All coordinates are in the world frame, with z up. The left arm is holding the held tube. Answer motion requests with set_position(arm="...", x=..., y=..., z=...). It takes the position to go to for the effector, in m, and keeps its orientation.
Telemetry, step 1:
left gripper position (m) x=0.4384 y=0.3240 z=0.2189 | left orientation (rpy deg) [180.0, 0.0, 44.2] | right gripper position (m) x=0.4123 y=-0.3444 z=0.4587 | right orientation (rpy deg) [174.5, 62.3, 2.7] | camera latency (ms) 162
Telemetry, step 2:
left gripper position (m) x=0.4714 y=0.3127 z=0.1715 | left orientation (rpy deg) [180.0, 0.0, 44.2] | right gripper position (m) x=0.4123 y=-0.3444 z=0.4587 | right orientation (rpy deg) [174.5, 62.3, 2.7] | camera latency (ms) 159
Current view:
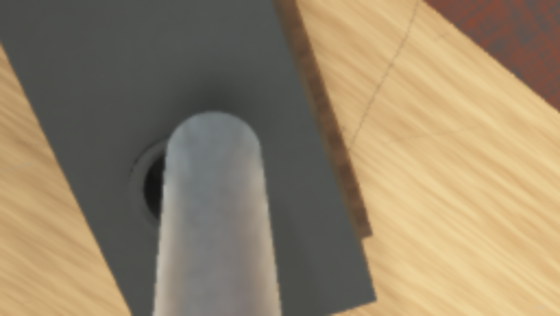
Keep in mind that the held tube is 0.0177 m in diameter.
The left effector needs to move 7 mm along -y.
set_position(arm="left", x=0.4714, y=0.3057, z=0.1715)
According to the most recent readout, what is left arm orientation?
[180.0, 0.0, 44.2]
